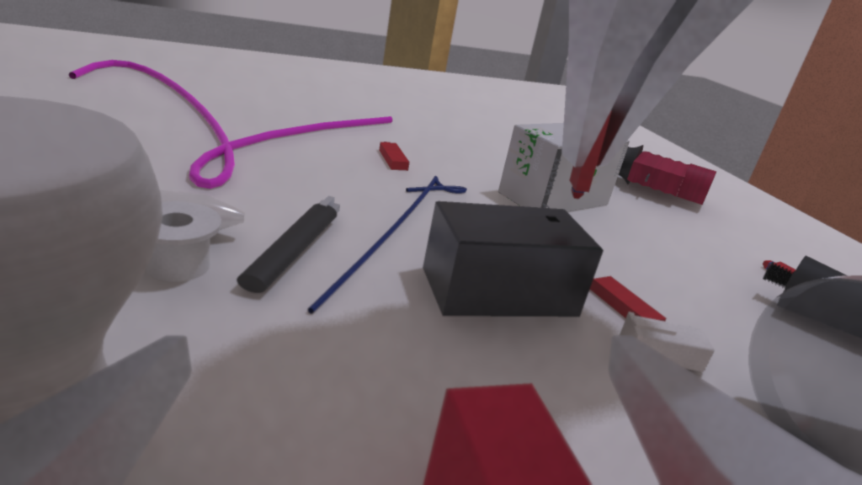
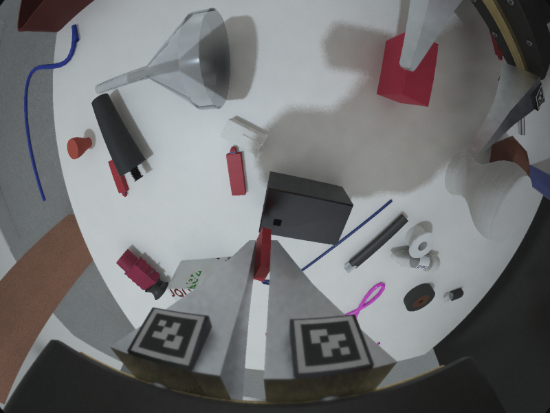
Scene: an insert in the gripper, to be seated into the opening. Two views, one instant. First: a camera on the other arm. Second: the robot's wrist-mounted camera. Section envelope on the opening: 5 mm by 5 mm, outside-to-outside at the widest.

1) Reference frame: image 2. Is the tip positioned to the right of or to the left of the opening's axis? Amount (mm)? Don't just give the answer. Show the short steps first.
Tip at x=263, y=230, opening at x=277, y=222
Gap along the axis ≈ 9.5 mm
Pushed straight in, it lands at x=265, y=222
Its miss has a component of 12.3 px to the left
Scale that way ≈ 1.48 px/mm
Offset = 12.3 / 1.48 = 8.3 mm
=> Left, 8.3 mm

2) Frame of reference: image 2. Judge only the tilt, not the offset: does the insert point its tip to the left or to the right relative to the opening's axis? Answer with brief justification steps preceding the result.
Tip at x=263, y=230
30 mm back along its center line: x=262, y=262
If it were straight, that would be at x=259, y=262
The difference has a component of 2.9 px to the right
At about 1.9 px/mm, that's 2.9 / 1.9 = 1.5 mm
Its back end leans asin(1.5 / 30) = 3° that way, so its tip points to the left
=> Left
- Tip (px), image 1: x=575, y=197
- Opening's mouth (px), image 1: x=552, y=218
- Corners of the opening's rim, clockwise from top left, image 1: x=545, y=215, x=555, y=216, x=560, y=222, x=549, y=221
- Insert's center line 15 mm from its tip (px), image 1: x=585, y=163
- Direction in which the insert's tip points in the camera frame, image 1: [-0.12, 0.87, 0.47]
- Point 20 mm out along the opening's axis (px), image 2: x=276, y=240
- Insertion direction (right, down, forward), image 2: [0.03, -0.48, 0.88]
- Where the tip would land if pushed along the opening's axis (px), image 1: x=569, y=218
